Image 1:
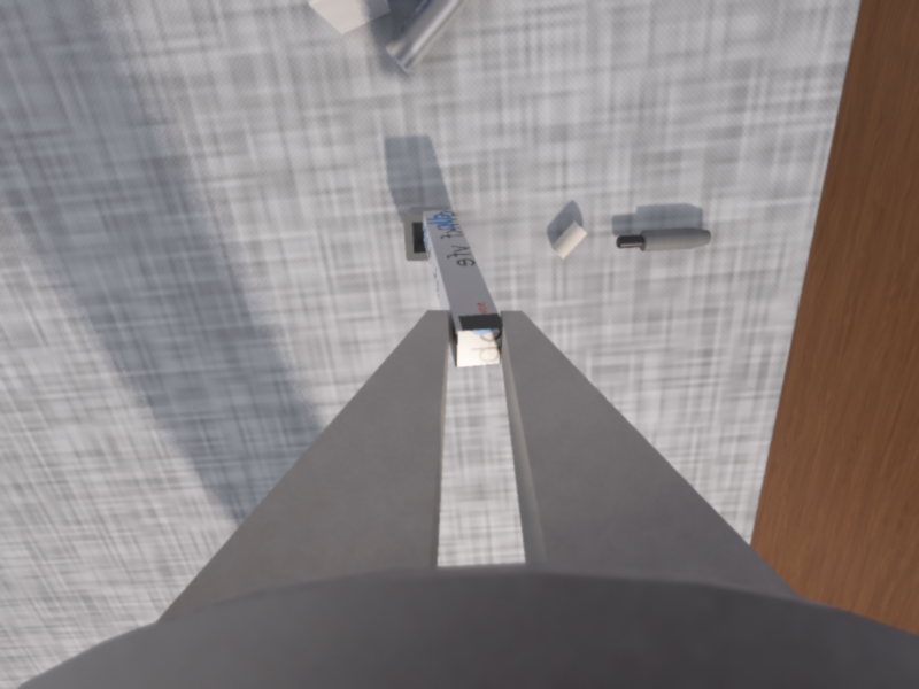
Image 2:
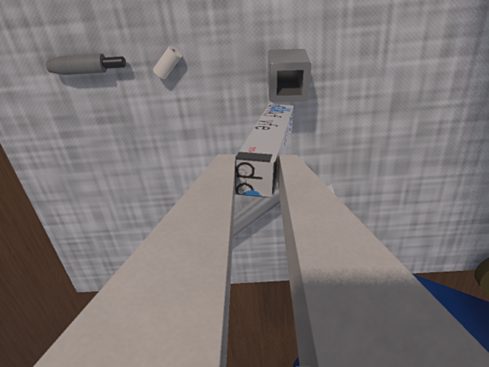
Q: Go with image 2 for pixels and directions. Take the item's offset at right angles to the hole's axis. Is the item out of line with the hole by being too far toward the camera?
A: No
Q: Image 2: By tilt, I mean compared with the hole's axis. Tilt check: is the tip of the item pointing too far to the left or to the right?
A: right
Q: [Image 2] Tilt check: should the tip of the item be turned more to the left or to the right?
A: left
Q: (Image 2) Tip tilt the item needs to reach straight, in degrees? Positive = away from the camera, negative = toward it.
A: -15°
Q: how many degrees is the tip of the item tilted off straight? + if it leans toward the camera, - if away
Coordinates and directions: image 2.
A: -15°
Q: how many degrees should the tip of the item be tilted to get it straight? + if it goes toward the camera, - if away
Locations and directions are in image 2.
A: +15°
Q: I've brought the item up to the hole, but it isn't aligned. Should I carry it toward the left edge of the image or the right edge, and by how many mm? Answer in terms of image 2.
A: The right edge, 7.1 mm
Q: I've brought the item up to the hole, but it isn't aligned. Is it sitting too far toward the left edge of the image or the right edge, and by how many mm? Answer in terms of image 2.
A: The left edge, 7.1 mm
